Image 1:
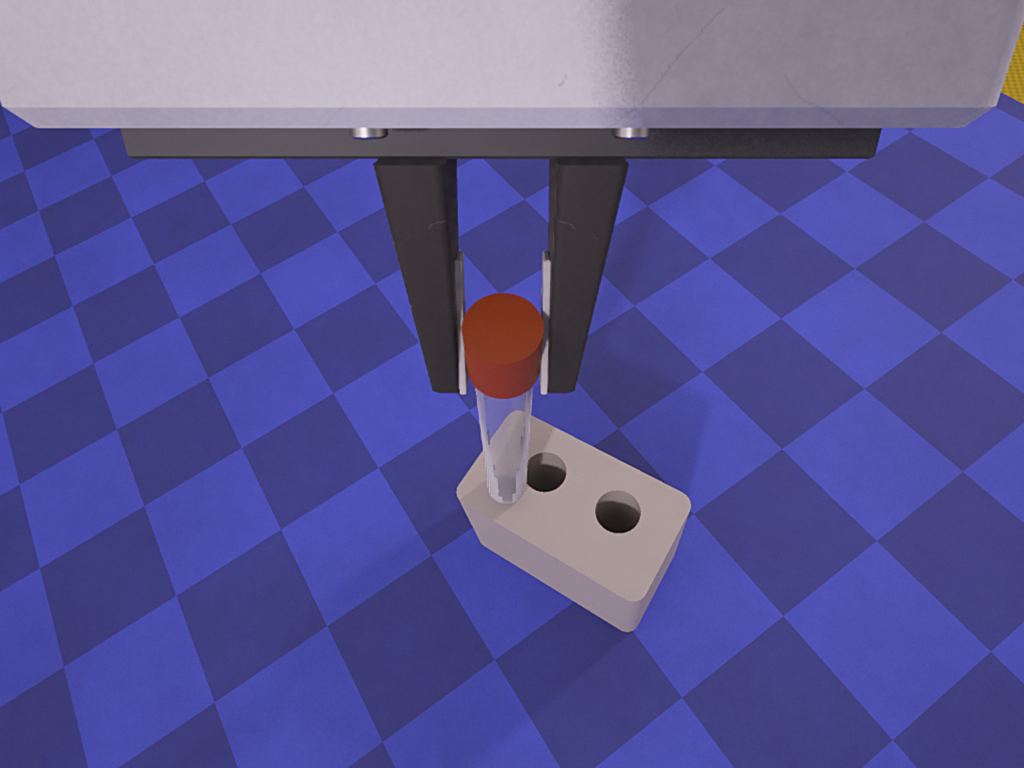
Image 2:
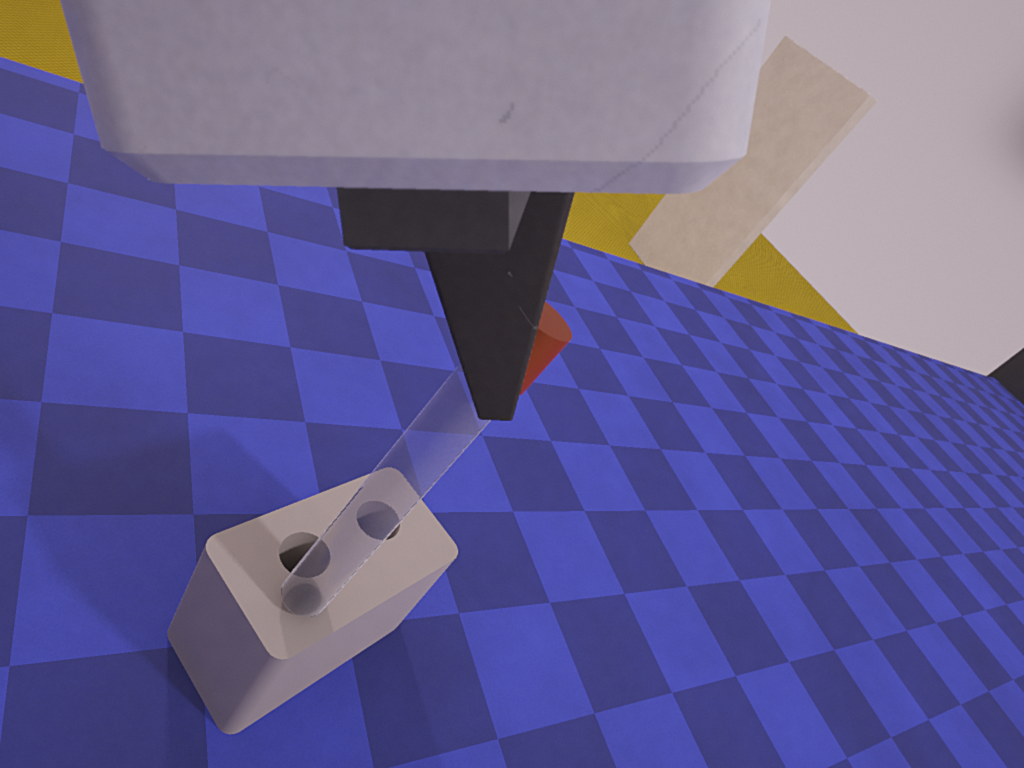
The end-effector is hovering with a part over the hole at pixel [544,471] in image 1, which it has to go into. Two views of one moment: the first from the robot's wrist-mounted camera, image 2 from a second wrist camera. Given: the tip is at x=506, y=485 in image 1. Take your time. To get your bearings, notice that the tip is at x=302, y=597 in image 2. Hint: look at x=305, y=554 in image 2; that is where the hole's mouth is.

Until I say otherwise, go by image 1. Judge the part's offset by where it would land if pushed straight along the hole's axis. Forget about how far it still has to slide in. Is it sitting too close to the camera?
Yes
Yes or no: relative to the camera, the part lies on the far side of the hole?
No
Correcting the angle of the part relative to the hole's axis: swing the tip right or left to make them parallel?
right
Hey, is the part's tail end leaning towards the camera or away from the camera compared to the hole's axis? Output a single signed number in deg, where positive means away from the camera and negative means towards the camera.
-7
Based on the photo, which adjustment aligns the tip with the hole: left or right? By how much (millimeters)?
right, 12.1 mm
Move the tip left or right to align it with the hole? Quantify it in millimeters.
right, 12.1 mm
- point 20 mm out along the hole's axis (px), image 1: x=539, y=443
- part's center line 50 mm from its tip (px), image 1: x=505, y=422
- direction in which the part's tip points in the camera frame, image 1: [0.00, 0.43, 0.90]
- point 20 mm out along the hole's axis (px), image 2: x=332, y=509
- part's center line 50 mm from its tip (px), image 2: x=413, y=465
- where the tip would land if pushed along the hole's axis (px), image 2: x=301, y=598
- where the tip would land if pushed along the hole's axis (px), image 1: x=507, y=486
